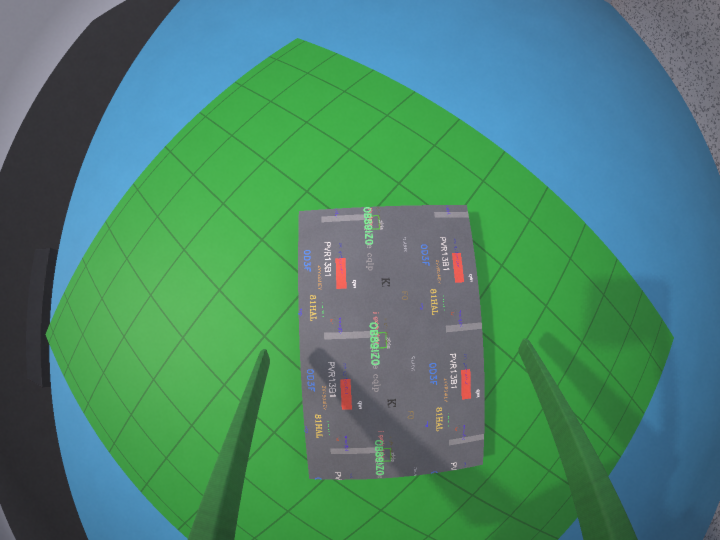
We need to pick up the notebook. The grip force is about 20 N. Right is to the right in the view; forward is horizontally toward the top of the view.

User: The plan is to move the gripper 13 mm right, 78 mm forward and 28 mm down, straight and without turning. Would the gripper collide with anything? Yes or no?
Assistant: Yes

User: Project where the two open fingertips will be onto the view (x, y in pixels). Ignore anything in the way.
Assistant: [317, 201] and [502, 201]

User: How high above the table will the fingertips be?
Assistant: 2 mm
